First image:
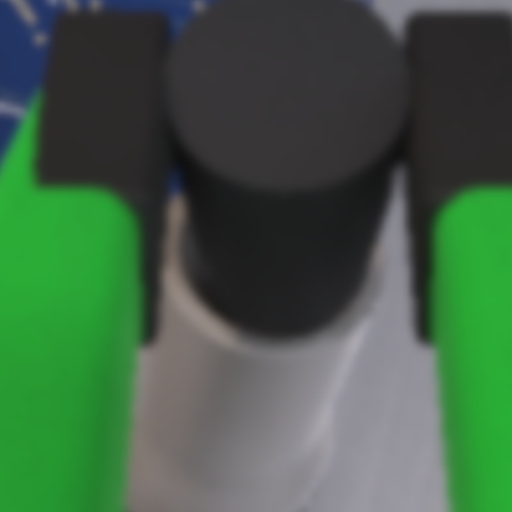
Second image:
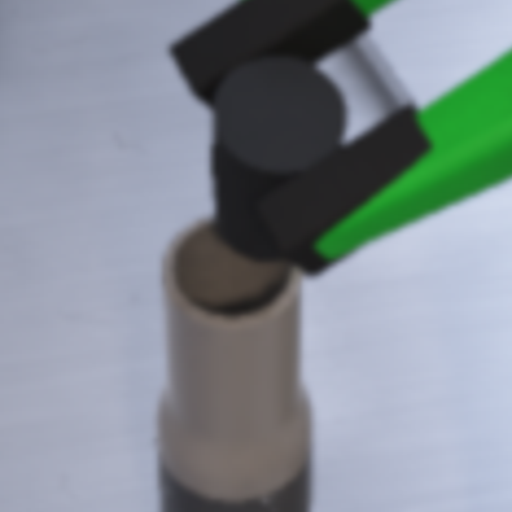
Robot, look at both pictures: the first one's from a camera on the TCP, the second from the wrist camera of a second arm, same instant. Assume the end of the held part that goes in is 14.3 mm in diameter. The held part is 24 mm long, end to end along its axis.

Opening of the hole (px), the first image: (274, 250)
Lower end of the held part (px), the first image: (287, 259)
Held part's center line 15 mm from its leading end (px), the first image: (287, 154)
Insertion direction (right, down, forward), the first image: [-0.20, 0.51, 0.83]
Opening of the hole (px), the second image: (232, 266)
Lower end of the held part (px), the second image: (264, 219)
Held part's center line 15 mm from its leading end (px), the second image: (274, 154)
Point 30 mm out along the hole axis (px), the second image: (229, 107)
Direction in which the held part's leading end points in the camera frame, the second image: [-0.09, 0.57, 0.82]
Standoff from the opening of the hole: 7.0 mm
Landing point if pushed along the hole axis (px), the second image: (264, 254)
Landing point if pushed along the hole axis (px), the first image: (272, 302)

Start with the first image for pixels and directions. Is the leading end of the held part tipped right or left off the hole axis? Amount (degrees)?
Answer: 8.4° right

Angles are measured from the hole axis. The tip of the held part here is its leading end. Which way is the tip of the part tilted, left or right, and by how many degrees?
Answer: Right, 8.4 degrees

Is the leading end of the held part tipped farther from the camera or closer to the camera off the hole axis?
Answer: Farther

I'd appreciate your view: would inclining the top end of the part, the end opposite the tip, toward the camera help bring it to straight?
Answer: No

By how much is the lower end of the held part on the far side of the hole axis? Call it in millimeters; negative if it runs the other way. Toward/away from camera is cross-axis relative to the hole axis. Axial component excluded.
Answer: -4.1

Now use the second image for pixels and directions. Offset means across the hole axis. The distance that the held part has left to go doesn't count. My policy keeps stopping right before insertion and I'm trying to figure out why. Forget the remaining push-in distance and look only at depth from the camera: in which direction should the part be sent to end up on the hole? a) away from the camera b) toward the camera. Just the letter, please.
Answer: b

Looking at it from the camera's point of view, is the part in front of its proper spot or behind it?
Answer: behind

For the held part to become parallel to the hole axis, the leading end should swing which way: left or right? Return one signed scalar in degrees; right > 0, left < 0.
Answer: +4.1

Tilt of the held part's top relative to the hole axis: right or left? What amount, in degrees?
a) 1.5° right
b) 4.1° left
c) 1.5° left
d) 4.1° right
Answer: d

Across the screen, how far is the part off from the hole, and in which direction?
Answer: 3.9 mm to the right

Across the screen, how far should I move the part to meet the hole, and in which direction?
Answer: 3.9 mm to the left
